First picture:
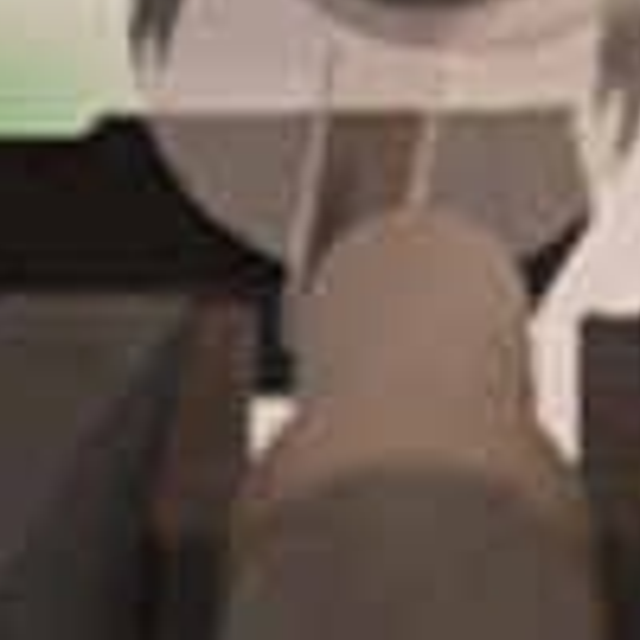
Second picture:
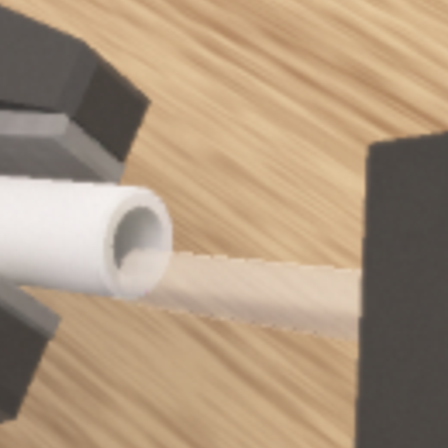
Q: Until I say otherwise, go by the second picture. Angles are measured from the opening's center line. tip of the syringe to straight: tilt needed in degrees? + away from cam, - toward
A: +13°
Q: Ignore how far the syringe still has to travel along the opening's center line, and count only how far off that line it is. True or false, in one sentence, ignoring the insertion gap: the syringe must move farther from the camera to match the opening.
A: True, it must move farther from the camera.
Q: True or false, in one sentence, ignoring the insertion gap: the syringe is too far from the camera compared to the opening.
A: False, it is not too far from the camera.
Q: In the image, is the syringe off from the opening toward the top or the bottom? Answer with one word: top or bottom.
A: bottom
